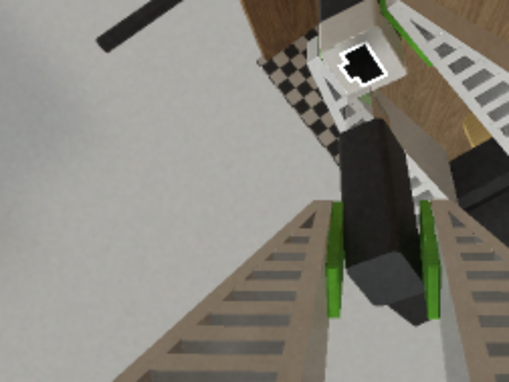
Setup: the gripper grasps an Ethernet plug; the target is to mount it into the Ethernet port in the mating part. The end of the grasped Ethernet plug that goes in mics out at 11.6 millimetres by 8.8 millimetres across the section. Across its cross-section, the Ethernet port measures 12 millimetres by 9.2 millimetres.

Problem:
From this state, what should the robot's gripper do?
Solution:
Turn the Ethernet plug 2° counterclockwise, as seen from its back end. Then slide it straight in.
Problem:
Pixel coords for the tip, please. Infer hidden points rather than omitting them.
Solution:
x=368, y=105
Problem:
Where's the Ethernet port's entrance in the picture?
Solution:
x=364, y=64
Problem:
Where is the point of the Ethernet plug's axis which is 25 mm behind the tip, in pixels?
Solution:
x=375, y=173
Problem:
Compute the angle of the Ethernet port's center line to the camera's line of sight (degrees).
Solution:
35°
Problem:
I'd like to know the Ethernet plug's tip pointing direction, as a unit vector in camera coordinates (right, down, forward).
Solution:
[-0.02, -0.60, 0.80]
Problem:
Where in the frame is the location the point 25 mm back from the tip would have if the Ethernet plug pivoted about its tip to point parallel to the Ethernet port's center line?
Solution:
x=374, y=172
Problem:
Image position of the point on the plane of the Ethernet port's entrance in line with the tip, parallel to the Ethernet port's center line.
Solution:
x=364, y=64
